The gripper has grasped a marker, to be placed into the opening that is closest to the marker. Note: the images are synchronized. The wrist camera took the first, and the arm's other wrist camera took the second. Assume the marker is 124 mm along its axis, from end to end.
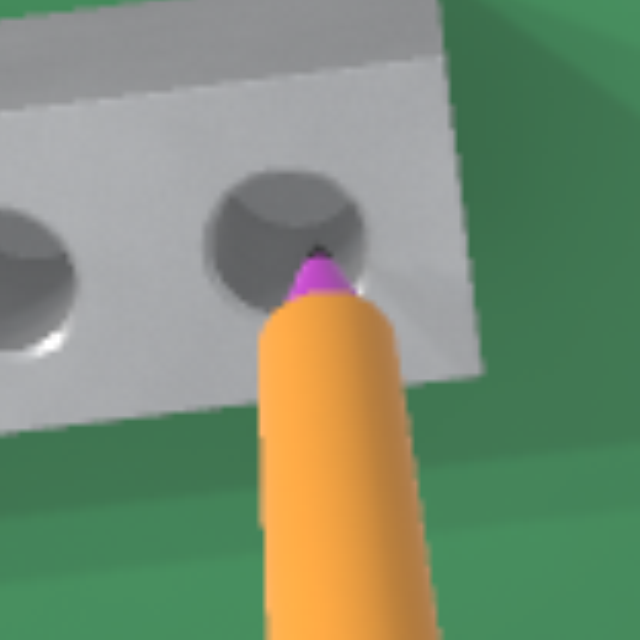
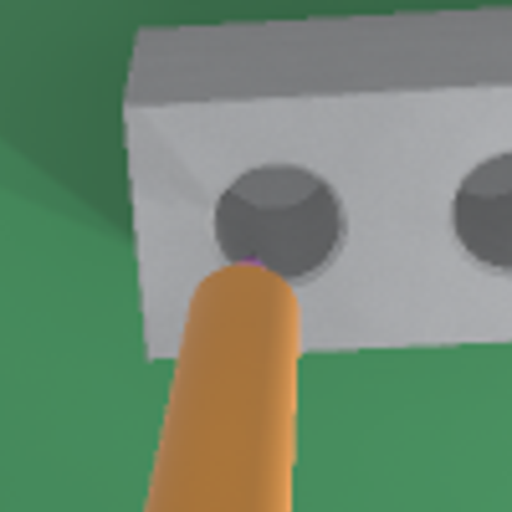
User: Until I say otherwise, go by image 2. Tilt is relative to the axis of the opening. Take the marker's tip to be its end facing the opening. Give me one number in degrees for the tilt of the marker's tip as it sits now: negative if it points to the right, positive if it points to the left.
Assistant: -3°

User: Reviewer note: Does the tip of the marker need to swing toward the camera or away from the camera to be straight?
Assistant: The tip needs to swing 5° toward the camera.

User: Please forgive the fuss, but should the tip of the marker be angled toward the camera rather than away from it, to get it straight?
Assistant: Yes

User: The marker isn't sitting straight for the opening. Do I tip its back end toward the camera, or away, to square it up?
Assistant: Away

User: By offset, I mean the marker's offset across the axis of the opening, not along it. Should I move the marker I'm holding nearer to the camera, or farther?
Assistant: I should move it nearer.

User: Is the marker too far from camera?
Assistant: Yes

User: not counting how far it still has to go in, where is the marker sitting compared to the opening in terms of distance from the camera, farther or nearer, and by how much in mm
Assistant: farther, 2.5 mm

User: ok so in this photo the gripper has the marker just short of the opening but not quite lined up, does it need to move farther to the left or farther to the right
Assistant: farther to the right
